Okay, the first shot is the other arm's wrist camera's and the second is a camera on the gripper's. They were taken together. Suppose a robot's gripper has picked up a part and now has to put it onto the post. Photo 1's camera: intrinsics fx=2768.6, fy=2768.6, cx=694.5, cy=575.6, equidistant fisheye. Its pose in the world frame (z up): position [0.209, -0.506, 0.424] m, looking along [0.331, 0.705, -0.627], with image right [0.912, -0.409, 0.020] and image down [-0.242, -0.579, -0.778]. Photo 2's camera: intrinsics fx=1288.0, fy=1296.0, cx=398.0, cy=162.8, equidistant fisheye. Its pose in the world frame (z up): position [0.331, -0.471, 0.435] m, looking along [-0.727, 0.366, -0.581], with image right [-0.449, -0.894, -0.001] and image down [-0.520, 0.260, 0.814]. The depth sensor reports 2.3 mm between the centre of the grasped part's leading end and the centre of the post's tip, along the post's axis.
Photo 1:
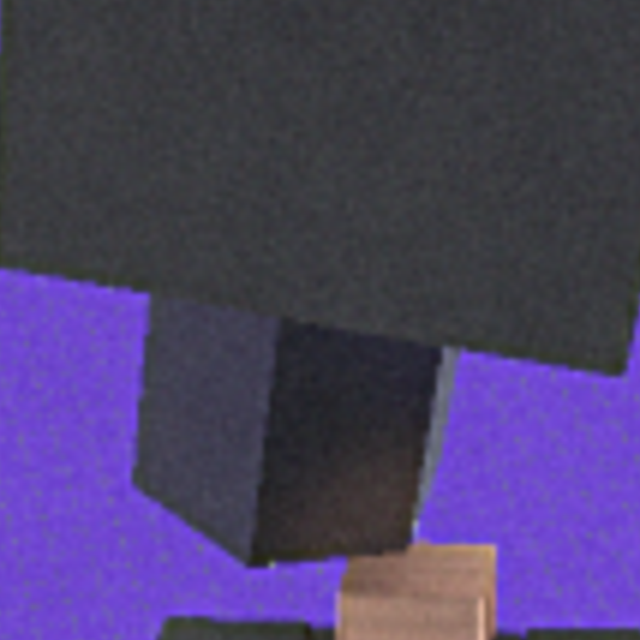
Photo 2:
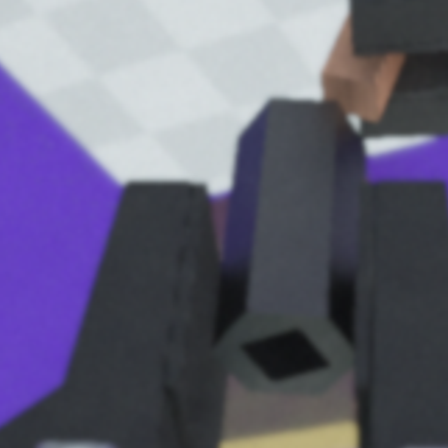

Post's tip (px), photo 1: (418,568)
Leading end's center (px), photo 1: (288,475)
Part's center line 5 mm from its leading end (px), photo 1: (300,384)
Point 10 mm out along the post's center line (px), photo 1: (416,344)
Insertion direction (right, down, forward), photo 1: [-0.03, 0.93, 0.36]
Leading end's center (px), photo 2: (302,138)
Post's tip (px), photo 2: (349,97)
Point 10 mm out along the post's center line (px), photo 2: (317,171)
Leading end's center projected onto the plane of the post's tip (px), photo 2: (309,122)
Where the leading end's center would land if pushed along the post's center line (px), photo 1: (289,523)
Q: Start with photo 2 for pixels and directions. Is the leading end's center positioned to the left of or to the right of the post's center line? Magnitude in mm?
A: 2.9 mm left
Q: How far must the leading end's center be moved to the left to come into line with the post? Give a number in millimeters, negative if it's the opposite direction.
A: -2.9
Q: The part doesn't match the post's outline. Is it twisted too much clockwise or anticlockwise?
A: anticlockwise
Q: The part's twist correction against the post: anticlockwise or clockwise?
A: The twist correction is clockwise.
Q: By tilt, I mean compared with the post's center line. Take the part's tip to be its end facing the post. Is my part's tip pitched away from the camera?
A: Yes.
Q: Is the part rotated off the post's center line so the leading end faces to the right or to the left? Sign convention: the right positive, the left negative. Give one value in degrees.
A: -13
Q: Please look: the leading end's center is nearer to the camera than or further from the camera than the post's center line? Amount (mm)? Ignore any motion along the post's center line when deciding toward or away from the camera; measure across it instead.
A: 7.6 mm further
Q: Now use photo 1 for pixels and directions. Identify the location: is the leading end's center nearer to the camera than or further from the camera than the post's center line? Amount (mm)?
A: 5.9 mm further
